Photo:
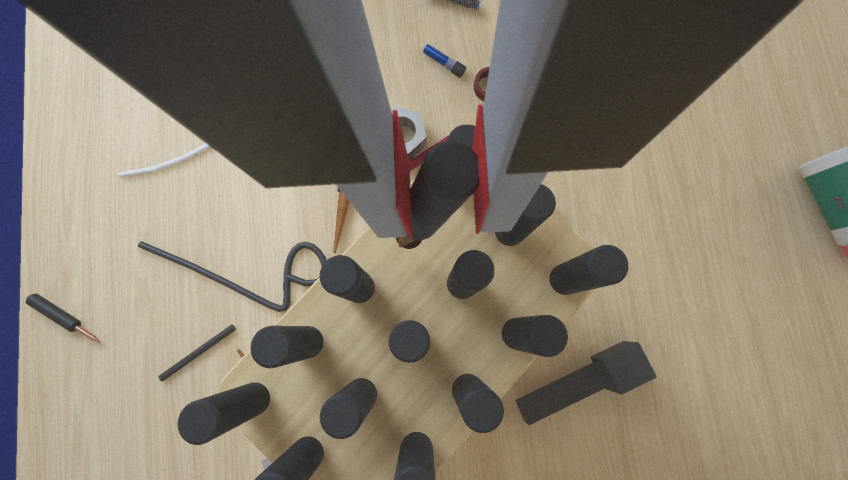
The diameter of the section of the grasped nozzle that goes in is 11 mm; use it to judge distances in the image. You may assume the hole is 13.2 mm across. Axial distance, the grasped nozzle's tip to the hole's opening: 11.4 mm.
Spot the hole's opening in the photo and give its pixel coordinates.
[409, 235]

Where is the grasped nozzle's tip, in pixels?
[400, 245]

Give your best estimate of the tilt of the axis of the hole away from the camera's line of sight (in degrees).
11

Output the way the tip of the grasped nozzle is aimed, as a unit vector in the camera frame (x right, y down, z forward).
[-0.16, 0.18, 0.97]

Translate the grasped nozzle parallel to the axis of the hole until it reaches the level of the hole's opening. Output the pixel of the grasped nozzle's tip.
[401, 249]

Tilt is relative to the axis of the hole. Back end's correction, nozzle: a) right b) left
b

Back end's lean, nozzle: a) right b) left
a

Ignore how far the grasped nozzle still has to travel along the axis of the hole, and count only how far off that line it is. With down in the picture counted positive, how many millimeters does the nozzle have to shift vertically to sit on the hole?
-6.7 mm

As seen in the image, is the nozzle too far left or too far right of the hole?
Too far left

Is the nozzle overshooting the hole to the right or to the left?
left
